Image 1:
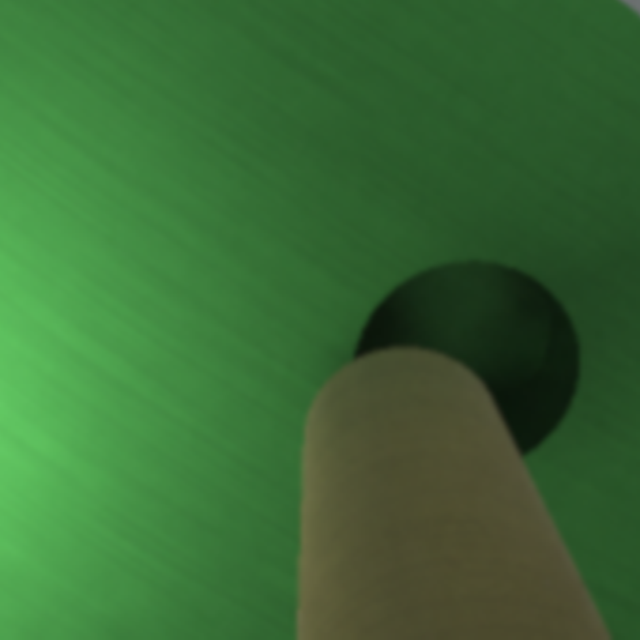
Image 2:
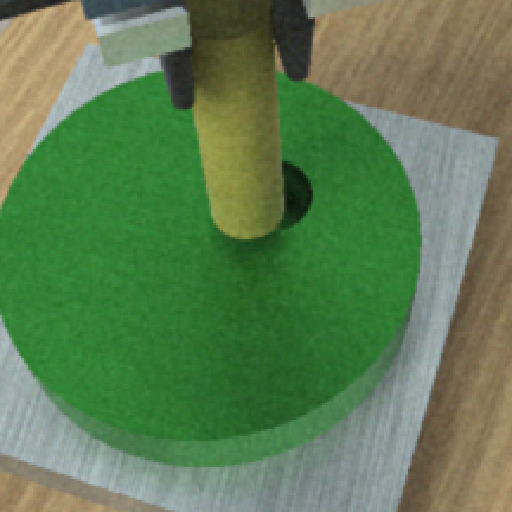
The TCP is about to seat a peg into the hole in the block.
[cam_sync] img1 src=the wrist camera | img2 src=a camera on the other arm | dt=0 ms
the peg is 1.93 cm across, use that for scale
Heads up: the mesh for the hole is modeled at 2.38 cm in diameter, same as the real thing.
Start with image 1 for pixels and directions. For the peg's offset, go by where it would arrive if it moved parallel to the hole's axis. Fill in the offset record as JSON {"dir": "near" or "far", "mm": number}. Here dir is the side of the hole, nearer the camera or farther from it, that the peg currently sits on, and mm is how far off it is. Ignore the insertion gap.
{"dir": "far", "mm": 3.2}
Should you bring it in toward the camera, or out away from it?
In toward the camera
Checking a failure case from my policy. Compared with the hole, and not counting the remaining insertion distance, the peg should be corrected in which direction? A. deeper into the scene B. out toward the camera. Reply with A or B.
B
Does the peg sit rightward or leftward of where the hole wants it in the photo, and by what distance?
Leftward, 8.4 mm
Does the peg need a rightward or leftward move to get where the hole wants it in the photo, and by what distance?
Rightward, 8.4 mm
